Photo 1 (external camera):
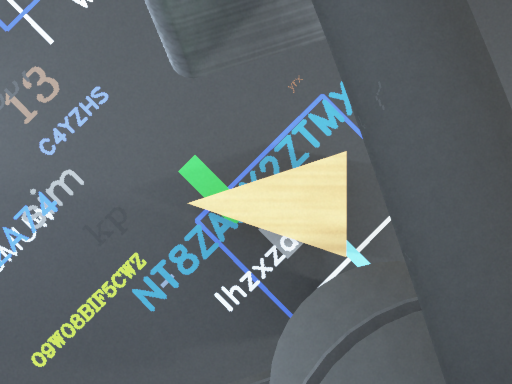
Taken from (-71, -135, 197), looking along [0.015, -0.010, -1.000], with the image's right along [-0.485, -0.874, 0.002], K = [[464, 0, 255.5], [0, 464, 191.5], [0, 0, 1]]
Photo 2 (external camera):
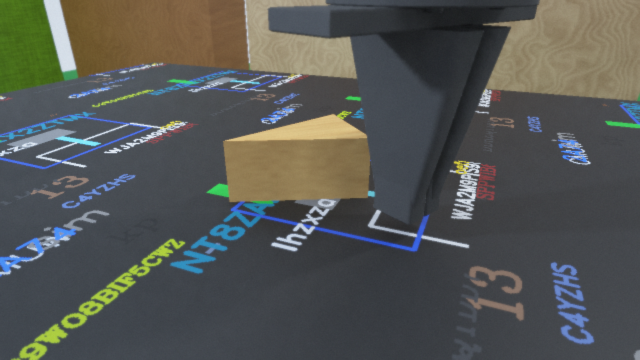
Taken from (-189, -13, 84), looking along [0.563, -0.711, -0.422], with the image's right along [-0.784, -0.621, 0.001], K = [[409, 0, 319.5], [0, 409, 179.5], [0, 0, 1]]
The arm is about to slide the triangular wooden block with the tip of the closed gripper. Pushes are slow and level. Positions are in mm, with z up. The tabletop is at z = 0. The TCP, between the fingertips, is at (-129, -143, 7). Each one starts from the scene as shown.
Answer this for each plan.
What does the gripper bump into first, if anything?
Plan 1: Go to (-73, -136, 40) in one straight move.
The triangular wooden block
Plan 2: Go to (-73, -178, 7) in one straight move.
The triangular wooden block
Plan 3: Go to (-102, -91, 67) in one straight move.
Nothing
